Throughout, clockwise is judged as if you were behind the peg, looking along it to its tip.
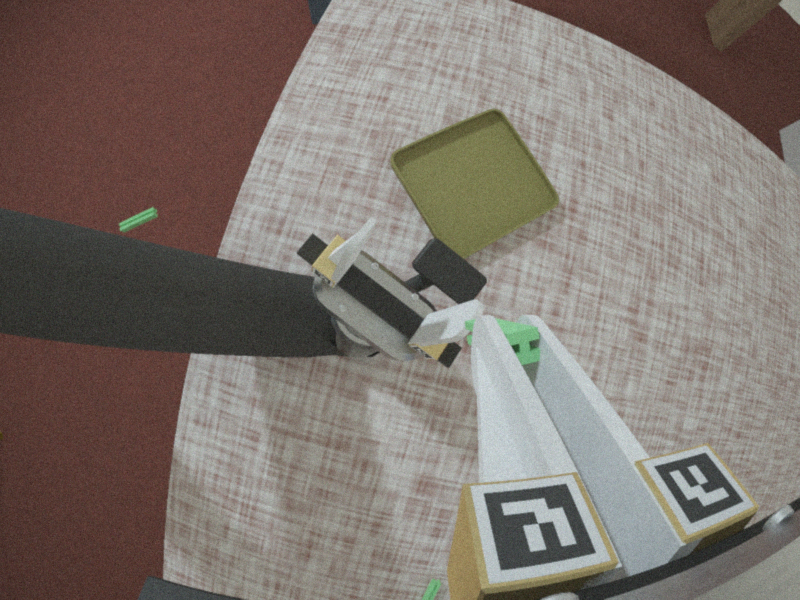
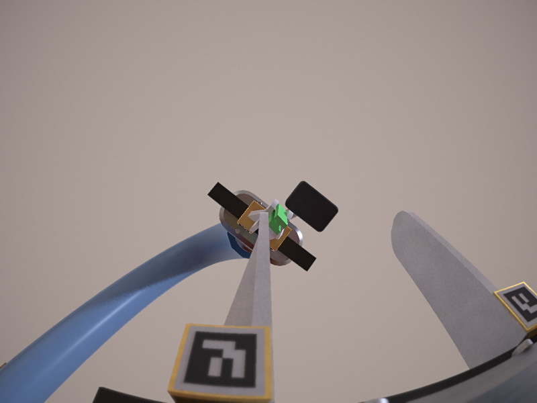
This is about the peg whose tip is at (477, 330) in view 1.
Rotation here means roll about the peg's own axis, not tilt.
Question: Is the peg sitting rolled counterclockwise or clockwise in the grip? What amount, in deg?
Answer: Counterclockwise, 10°
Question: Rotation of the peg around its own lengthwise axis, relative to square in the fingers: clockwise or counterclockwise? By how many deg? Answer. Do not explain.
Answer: Counterclockwise, 10°
